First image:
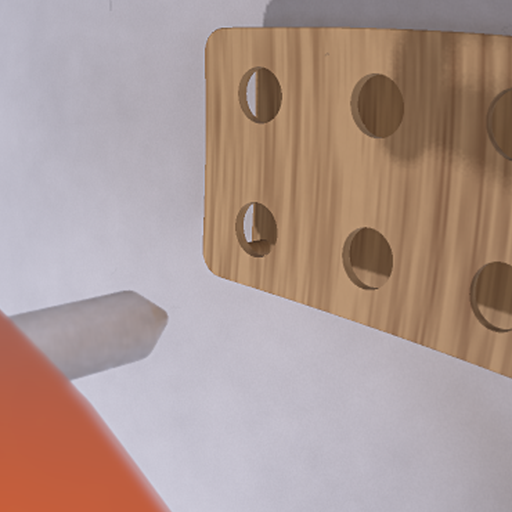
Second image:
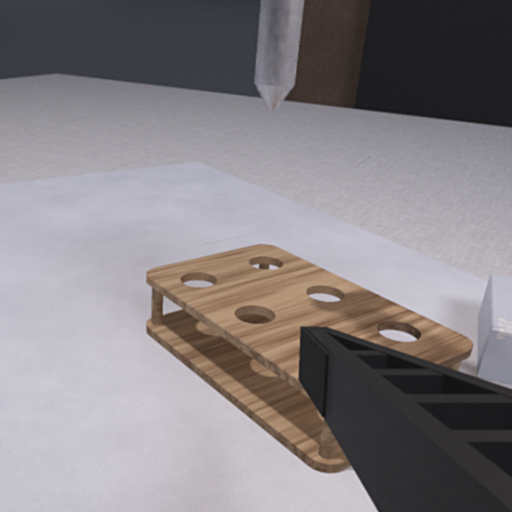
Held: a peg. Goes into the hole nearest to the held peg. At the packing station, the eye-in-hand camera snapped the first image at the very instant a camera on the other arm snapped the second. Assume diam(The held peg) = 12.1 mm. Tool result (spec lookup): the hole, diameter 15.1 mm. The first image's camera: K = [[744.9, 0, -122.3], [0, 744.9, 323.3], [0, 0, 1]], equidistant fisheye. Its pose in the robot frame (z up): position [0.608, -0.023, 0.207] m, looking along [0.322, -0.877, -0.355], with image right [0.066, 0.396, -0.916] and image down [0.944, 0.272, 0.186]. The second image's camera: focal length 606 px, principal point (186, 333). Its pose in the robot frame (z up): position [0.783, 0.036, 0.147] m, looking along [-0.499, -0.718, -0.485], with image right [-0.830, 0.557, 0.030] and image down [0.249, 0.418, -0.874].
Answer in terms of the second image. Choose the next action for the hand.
It's lined up and straight, so guide it straight in.
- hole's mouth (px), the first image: (367, 258)
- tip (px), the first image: (162, 317)
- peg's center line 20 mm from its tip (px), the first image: (74, 340)
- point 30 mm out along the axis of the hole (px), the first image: (298, 277)
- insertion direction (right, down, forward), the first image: [0.92, -0.19, 0.36]
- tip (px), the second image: (271, 108)
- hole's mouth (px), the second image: (254, 314)
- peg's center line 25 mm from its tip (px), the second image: (280, 17)
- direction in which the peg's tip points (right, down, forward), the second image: [-0.03, 0.87, 0.49]
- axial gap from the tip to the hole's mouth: 0.0717 m
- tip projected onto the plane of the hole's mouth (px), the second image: (252, 315)
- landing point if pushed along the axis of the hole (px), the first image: (366, 262)
